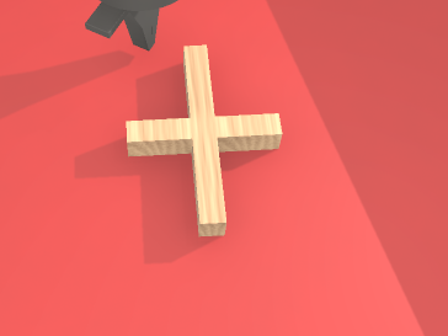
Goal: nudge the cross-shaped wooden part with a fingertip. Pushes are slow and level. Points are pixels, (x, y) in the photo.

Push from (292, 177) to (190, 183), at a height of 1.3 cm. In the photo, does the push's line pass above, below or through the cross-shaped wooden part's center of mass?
Below it

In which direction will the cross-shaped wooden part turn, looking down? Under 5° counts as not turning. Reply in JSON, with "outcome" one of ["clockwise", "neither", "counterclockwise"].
{"outcome": "clockwise"}
